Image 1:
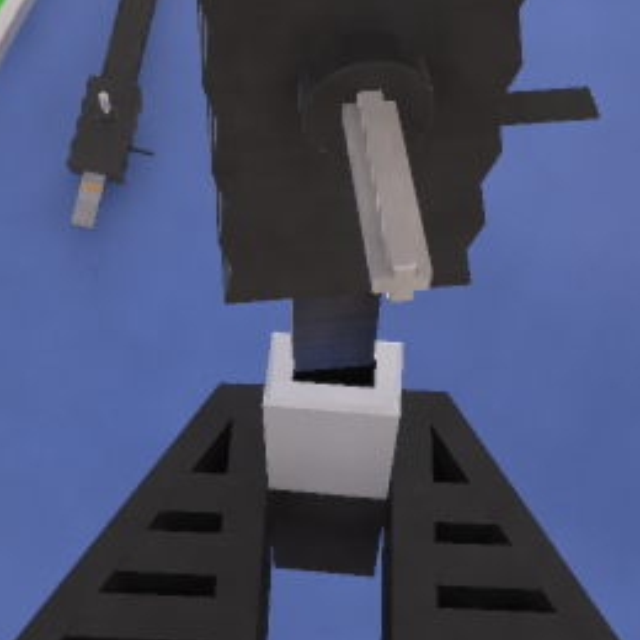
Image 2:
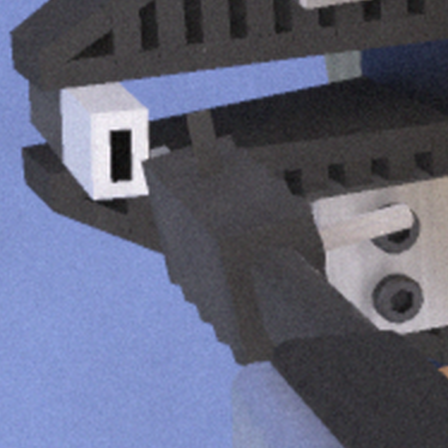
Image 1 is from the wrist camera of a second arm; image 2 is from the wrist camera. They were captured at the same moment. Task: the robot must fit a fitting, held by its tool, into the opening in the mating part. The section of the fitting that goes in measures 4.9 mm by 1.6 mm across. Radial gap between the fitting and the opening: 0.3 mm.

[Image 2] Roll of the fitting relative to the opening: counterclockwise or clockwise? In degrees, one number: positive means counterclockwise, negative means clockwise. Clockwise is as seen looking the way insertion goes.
11.3
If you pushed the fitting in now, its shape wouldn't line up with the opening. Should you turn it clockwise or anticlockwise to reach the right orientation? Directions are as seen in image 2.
Turn it clockwise.
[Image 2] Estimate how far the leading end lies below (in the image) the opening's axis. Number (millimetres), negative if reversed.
-0.1
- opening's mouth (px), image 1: (334, 370)
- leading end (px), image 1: (331, 357)
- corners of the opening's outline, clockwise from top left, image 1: (295, 352), (376, 359), (374, 388), (291, 381)
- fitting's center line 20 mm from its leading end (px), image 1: (343, 117)
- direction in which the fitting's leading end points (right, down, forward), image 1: [0.00, 0.57, 0.82]
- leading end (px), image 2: (161, 170)
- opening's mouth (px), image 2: (121, 155)
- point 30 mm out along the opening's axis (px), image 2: (216, 257)
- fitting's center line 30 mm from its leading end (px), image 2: (266, 277)
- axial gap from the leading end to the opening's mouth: 5.6 mm
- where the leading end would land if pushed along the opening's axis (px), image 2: (145, 154)
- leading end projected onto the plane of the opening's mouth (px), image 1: (330, 402)
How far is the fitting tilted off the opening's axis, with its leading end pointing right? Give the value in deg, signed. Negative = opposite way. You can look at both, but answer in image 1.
-0.3
